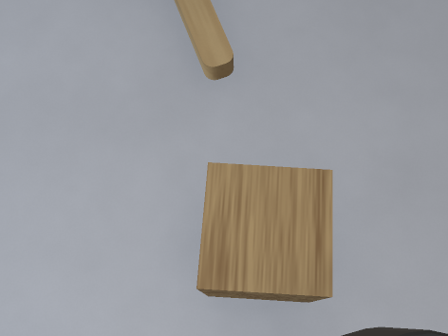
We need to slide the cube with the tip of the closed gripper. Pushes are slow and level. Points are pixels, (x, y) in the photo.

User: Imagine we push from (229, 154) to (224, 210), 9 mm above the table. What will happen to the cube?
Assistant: It slides, and turns counterclockwise by about 20° (seen from above).
